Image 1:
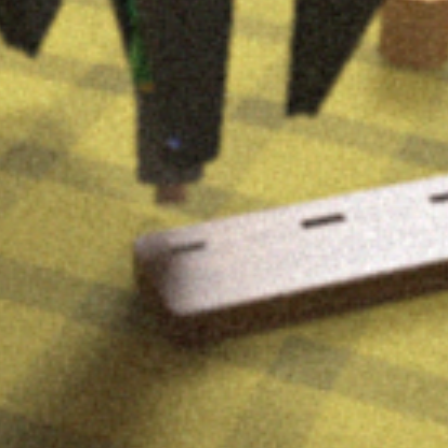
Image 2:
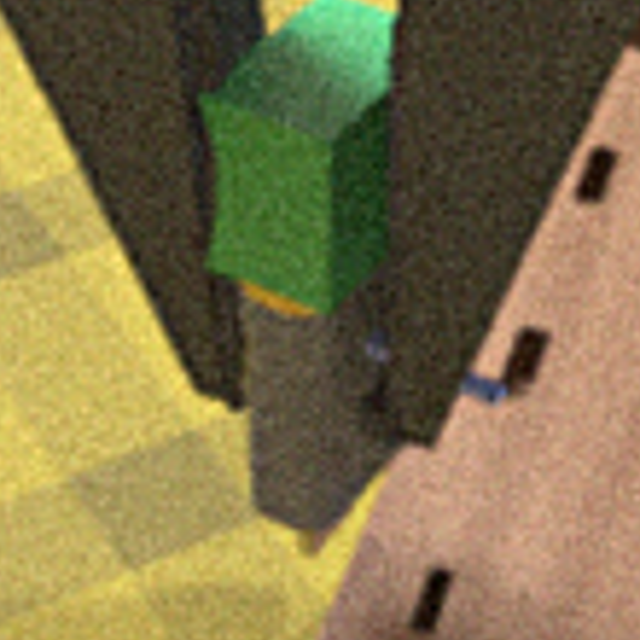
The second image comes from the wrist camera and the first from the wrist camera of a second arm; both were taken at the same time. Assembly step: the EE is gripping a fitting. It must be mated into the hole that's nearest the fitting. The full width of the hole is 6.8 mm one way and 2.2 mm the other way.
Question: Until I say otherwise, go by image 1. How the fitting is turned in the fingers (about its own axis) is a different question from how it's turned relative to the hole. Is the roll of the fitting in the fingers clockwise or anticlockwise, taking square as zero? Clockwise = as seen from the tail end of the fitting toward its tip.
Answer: clockwise

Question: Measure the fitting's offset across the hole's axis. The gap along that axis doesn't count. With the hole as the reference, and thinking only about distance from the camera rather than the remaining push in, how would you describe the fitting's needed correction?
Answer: Closer to the camera

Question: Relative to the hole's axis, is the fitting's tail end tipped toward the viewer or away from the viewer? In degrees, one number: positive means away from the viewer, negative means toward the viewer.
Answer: 1

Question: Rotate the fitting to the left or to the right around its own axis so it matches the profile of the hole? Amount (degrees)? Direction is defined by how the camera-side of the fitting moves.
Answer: right, 15°

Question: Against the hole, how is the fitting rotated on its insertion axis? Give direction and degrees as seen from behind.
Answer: Clockwise 15°

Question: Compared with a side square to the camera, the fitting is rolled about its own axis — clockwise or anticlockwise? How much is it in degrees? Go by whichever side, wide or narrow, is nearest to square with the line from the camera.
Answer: Unclear from this view: probably between 24° clockwise and 16° anticlockwise. A closer look or another angle would help.
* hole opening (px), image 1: (187,248)
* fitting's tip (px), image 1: (170,202)
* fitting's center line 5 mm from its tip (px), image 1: (170,180)
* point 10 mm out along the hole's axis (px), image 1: (187,204)
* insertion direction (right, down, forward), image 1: [-0.02, 0.75, 0.67]
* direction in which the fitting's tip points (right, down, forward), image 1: [-0.01, 0.75, 0.66]
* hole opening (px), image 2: (431,599)
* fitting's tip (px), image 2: (325,531)
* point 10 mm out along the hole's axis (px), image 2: (438,507)
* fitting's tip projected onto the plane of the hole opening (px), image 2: (325,578)
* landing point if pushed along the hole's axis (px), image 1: (170,224)

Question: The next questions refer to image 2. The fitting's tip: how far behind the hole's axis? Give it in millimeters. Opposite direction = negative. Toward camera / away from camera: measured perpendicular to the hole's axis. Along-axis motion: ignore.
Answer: 2

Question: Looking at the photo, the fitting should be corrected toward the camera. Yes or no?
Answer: Yes
